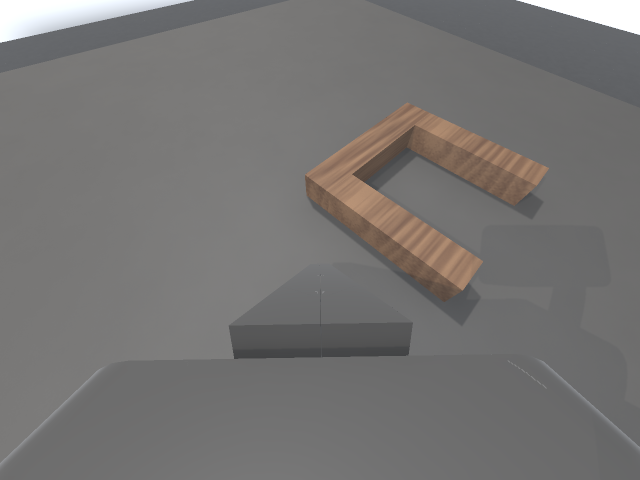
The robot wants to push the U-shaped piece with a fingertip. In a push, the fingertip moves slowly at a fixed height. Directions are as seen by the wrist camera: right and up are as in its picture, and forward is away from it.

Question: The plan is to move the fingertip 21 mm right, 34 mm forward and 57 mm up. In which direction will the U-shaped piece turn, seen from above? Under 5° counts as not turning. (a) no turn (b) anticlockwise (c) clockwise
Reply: c

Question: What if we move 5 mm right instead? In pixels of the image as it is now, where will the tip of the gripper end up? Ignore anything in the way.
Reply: [327, 275]

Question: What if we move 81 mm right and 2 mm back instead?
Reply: [449, 276]

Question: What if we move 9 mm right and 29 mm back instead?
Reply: [338, 284]
